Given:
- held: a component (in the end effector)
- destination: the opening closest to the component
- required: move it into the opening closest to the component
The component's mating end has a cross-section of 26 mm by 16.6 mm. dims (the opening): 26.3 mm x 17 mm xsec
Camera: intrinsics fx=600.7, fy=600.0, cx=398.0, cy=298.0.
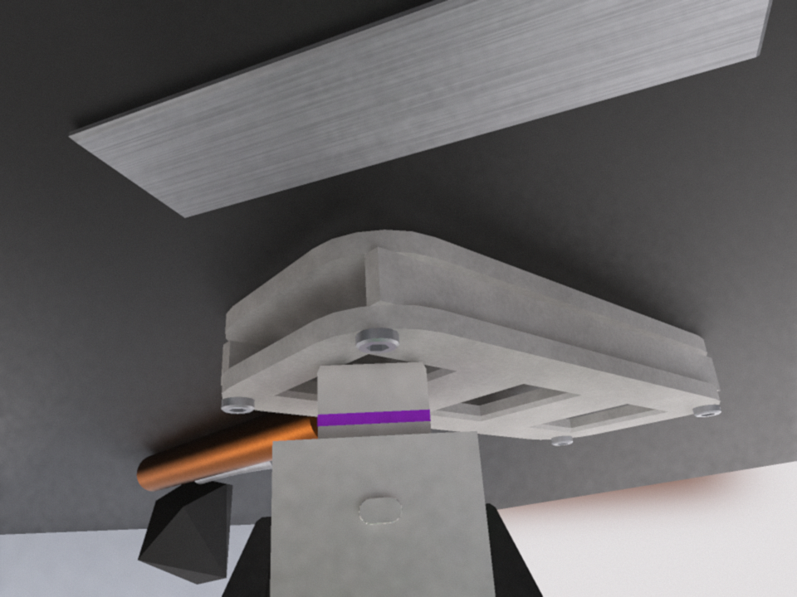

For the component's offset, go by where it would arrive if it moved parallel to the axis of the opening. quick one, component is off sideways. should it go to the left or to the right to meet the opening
to the left

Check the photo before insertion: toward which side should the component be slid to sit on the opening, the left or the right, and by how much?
The left, 1.1 mm

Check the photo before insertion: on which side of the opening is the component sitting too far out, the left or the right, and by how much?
The right, 1.1 mm

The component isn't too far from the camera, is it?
No, it isn't.
